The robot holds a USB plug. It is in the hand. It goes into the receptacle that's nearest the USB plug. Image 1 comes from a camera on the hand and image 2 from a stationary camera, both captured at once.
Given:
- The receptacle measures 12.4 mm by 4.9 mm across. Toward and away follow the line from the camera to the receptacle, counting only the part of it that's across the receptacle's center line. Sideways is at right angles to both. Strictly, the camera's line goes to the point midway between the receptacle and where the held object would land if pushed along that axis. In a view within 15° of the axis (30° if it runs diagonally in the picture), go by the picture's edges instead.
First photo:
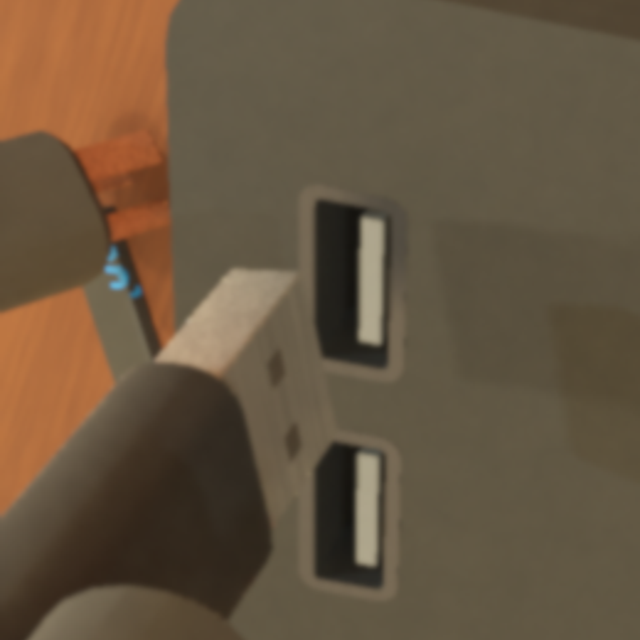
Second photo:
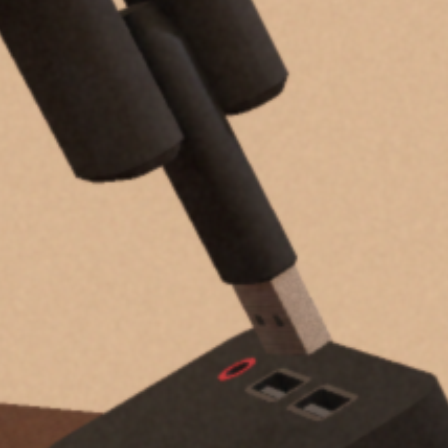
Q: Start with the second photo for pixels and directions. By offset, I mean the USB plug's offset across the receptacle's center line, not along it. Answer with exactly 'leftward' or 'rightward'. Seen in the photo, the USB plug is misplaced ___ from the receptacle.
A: rightward

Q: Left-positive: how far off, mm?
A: -1 mm

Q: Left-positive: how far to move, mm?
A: 1 mm
